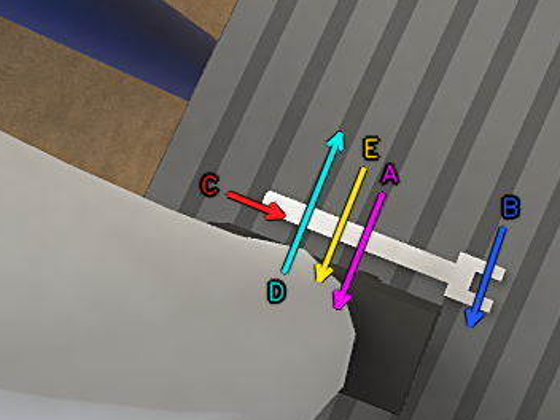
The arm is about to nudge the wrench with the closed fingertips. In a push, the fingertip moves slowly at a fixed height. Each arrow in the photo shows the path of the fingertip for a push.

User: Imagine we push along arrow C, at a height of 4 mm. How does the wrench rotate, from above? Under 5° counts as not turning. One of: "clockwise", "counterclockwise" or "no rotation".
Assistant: no rotation
